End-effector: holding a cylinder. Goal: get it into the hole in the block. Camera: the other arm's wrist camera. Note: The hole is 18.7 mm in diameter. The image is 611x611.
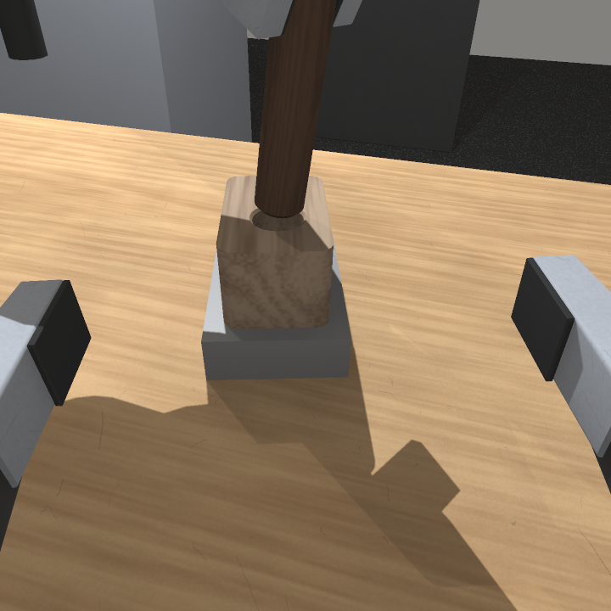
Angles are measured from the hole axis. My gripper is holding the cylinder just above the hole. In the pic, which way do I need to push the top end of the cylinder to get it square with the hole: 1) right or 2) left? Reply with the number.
2
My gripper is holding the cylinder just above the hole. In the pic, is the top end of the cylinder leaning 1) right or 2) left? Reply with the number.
1
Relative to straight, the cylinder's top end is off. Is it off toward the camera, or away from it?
toward
